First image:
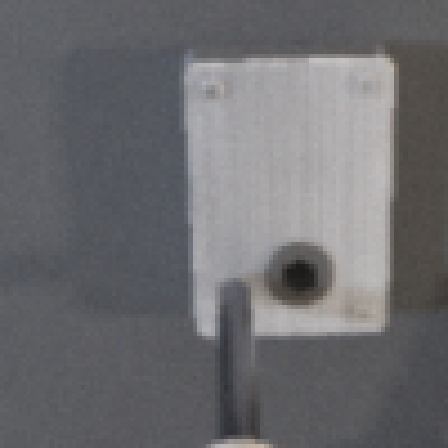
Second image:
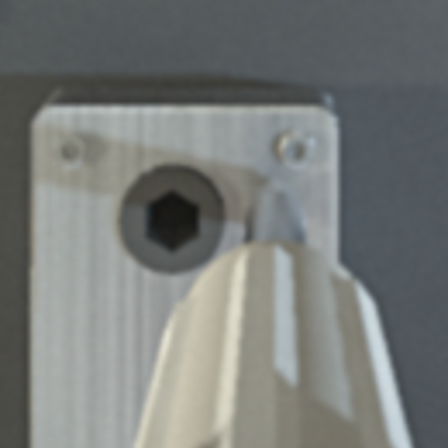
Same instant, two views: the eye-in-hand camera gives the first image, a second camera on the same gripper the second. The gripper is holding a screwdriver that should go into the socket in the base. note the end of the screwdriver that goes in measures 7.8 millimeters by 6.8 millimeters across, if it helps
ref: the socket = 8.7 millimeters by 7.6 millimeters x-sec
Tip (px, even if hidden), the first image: (233, 291)
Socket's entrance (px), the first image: (299, 276)
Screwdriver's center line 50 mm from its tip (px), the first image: (238, 435)
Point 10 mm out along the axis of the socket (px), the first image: (302, 297)
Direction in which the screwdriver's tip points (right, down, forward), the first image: [-0.01, -0.50, 0.87]
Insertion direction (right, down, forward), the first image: [-0.01, -0.41, 0.91]
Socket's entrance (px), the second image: (171, 221)
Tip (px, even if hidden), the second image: (275, 206)
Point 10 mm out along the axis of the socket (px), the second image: (166, 244)
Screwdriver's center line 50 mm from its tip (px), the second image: (275, 303)
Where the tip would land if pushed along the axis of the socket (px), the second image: (275, 203)
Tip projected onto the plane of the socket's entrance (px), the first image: (233, 289)
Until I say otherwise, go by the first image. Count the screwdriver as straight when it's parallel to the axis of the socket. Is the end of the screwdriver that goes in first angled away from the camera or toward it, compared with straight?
toward
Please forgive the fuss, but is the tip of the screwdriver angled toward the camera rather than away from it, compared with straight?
Yes
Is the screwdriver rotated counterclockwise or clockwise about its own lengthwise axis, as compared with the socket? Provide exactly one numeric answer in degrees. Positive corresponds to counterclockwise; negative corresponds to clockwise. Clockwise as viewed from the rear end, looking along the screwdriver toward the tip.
0
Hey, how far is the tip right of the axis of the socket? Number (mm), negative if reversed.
-14.3
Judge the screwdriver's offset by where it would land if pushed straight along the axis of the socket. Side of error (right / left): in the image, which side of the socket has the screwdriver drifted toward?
Left
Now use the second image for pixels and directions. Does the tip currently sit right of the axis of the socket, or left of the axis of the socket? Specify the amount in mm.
Right, 13.8 mm
